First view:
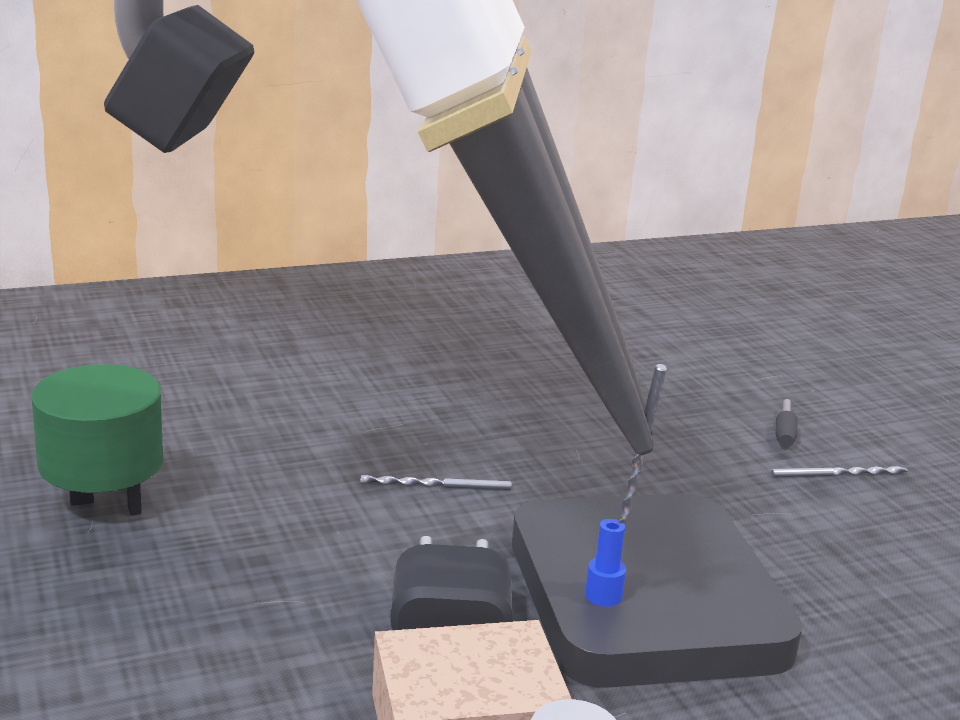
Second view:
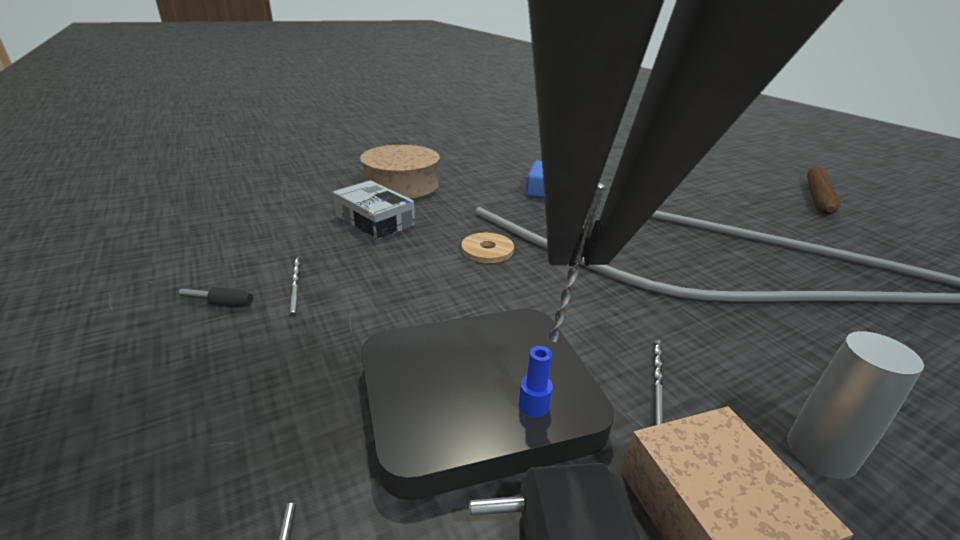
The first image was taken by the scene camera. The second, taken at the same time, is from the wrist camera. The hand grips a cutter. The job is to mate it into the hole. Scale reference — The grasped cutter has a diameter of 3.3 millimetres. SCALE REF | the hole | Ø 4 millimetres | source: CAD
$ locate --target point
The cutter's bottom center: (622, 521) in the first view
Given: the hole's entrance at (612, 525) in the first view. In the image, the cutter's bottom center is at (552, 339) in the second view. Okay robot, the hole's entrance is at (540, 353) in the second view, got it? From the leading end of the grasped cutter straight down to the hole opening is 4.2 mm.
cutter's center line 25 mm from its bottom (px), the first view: (638, 457)
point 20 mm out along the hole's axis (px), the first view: (619, 469)
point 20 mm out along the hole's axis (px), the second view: (546, 307)
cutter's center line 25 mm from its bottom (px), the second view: (571, 278)
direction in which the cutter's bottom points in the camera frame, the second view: [-0.18, 0.88, 0.45]
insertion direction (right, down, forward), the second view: [-0.03, 0.85, 0.53]
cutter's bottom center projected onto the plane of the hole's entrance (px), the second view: (551, 348)
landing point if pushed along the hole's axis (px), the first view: (621, 533)

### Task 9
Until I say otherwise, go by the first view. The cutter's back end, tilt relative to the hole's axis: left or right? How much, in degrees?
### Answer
5° right

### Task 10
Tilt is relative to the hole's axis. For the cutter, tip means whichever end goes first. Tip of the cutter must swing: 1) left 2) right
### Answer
2

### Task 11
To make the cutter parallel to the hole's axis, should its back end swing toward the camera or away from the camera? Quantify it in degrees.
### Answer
8° away

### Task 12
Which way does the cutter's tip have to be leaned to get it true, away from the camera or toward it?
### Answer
Toward

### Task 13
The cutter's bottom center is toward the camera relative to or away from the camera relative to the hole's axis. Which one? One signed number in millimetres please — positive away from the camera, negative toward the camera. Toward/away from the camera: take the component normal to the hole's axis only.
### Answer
-3.9

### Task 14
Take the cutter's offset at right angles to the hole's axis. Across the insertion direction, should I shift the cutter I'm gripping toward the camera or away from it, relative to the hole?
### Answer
I should shift it away from the camera.
